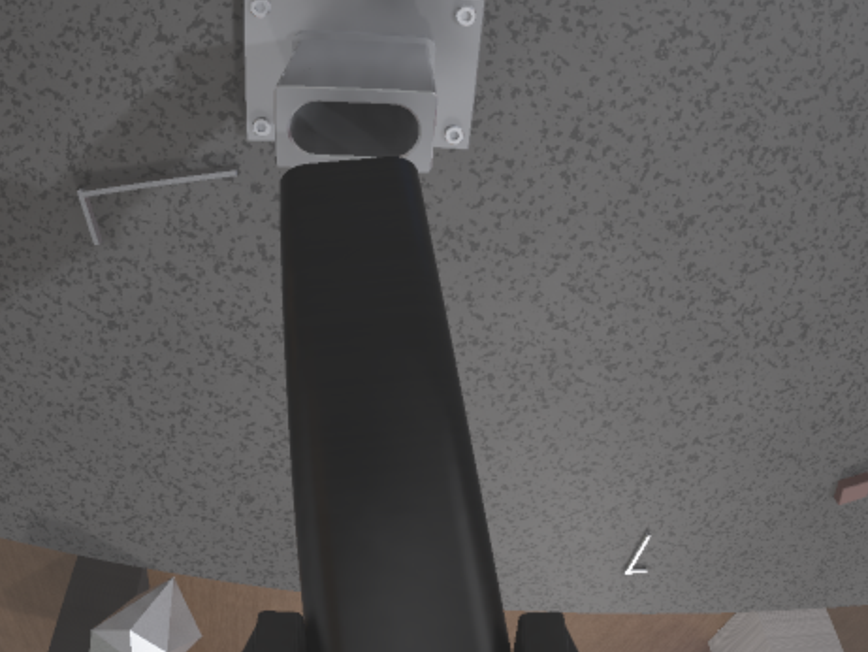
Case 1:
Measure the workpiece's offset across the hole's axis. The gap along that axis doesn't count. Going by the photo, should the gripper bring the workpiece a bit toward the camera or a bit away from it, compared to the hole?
A bit toward the camera, 3.8 mm.

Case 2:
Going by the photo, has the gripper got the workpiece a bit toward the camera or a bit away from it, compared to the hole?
A bit away from the camera, 3.8 mm.

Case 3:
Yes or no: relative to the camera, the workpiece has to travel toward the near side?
Yes

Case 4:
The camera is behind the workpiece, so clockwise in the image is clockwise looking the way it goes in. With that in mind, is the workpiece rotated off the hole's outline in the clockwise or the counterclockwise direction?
It's rotated off in the counterclockwise direction.

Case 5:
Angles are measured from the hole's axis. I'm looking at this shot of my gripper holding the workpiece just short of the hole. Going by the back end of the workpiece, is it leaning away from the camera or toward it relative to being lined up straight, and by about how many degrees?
Away from the camera, 19°

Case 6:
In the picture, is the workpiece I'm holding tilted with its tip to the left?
Yes
